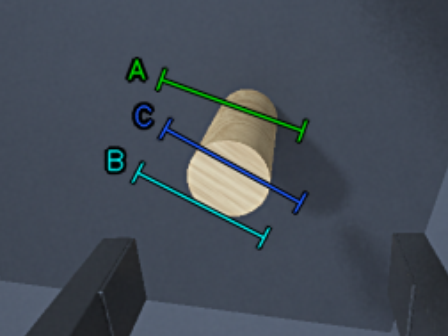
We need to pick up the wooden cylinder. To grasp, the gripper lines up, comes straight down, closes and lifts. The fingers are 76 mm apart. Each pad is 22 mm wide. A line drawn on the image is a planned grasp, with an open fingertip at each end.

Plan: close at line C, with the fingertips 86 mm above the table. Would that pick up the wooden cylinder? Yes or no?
Yes
